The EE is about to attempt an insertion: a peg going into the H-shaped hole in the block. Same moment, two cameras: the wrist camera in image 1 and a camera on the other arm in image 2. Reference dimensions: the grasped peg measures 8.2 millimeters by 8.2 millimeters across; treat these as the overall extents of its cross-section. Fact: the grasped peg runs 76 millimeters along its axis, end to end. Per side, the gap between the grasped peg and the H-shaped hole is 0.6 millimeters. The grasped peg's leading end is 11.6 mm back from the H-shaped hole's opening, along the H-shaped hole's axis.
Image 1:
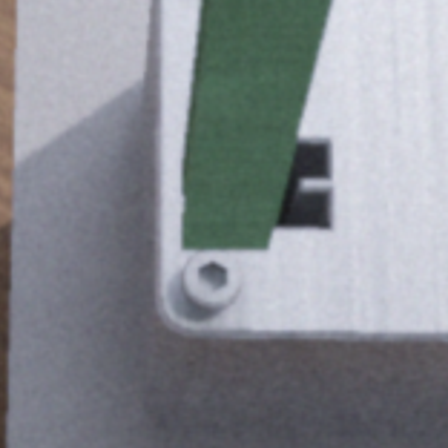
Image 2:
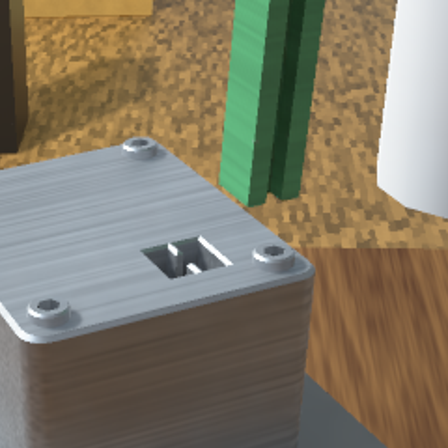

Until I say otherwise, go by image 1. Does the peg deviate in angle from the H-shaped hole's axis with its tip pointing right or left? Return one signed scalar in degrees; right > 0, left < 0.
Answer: +0.3
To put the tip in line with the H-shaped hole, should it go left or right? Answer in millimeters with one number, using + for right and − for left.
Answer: +5
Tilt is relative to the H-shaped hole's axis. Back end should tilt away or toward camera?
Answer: away
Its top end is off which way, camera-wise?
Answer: Toward the camera.
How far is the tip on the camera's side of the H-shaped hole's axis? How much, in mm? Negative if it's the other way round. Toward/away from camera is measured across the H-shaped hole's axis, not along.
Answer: +9
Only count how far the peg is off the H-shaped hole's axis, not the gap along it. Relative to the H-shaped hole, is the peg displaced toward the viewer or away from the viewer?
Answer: Toward the viewer
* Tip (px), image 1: (224, 210)
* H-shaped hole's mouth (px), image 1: (282, 183)
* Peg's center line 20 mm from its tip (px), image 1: (238, 133)
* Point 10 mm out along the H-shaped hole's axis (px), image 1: (293, 144)
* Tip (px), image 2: (258, 192)
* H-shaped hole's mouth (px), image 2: (185, 257)
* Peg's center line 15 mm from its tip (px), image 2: (269, 89)
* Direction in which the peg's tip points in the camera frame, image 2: [0.02, 0.81, 0.59]
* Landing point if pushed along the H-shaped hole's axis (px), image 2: (253, 265)
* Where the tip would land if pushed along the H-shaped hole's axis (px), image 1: (215, 253)
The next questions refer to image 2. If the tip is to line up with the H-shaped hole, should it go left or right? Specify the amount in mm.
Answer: 10 mm left
